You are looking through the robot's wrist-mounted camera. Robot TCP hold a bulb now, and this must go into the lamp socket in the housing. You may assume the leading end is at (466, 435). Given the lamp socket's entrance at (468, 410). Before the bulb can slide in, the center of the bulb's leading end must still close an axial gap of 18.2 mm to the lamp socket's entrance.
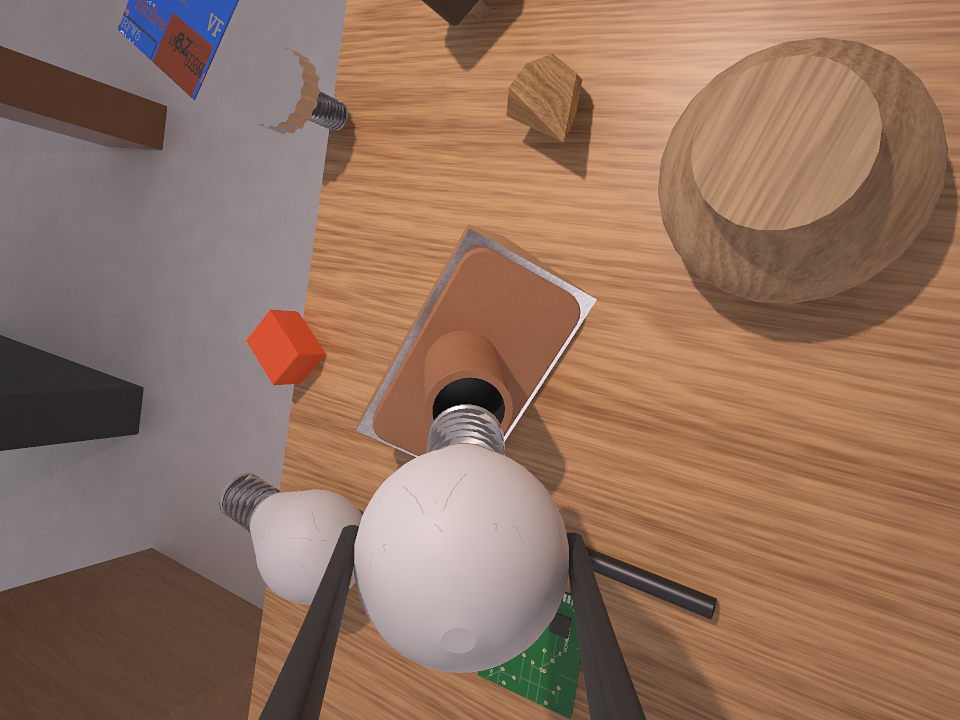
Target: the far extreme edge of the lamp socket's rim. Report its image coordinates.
(473, 442)

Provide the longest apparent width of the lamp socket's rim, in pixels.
73 px

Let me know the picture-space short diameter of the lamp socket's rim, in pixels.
64 px

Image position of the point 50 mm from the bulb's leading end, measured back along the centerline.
(462, 532)

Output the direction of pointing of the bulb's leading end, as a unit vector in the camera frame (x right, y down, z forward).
[0.00, -0.42, 0.91]

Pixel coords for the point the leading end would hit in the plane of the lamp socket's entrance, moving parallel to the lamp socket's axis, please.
(463, 411)

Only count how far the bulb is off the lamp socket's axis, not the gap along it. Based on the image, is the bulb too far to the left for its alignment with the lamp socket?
Yes

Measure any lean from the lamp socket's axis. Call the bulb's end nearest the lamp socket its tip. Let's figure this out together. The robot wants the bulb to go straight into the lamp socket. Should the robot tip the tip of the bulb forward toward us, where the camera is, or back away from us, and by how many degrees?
Back away from us, 1.8 degrees.

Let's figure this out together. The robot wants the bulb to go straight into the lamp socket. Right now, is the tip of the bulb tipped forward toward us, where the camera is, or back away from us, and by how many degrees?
Forward toward us, 1.8 degrees.

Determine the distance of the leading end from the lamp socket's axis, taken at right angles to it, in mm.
2.0 mm
